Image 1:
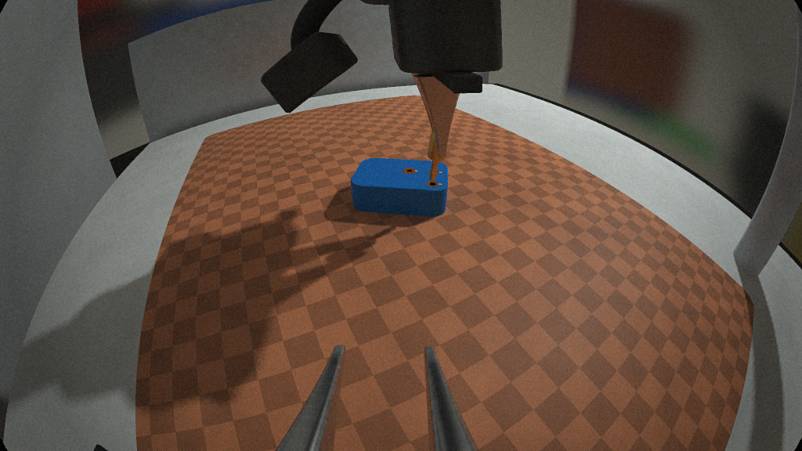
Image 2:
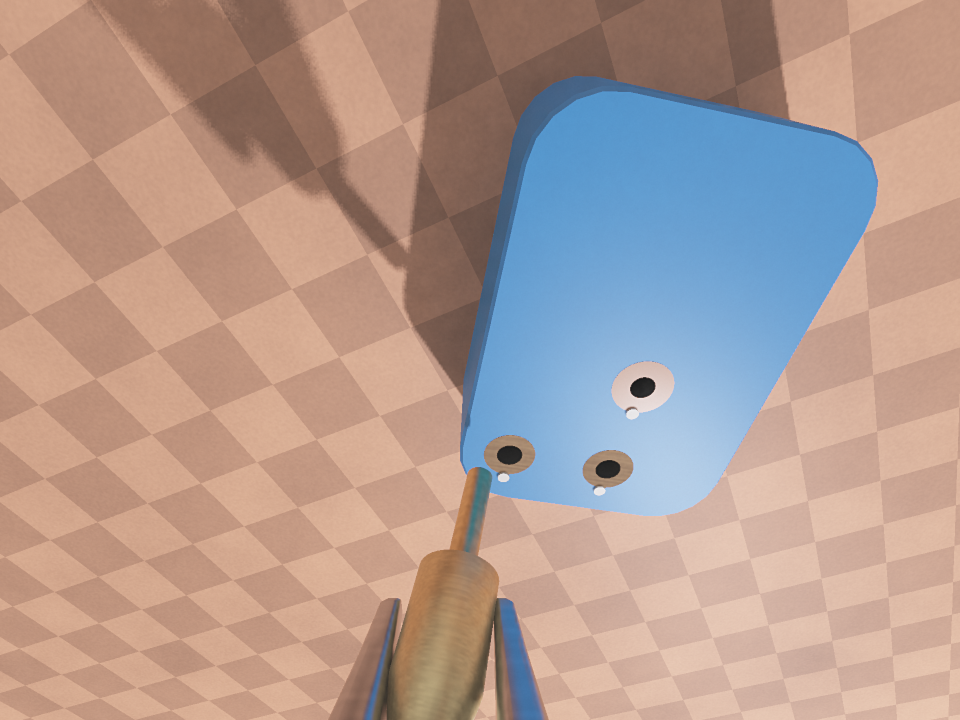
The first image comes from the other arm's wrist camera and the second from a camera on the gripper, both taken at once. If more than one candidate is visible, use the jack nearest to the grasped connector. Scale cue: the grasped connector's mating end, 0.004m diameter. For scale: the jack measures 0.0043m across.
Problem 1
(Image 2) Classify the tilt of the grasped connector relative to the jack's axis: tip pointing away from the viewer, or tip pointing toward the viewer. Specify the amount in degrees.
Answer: 2.7° toward
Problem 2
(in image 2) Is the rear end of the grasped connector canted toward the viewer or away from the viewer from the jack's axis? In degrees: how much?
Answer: 2.7° away
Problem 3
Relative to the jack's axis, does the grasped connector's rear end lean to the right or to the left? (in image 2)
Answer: Left
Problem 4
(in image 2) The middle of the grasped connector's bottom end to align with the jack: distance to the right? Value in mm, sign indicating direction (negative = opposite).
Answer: 5
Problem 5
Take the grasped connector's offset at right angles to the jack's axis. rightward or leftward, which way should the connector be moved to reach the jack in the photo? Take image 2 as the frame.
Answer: rightward
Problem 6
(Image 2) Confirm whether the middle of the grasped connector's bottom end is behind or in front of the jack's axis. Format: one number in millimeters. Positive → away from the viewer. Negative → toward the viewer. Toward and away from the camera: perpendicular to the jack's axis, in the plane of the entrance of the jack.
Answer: -1
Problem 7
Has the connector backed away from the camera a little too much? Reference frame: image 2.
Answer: No
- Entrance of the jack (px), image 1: [432, 184]
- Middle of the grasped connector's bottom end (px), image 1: [432, 180]
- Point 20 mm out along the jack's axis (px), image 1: [434, 156]
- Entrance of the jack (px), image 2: [509, 455]
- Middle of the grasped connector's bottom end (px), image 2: [480, 473]
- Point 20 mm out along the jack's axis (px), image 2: [516, 554]
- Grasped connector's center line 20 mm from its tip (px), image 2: [455, 589]
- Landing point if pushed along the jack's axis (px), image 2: [480, 449]
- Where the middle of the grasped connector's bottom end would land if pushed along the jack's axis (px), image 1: [431, 187]
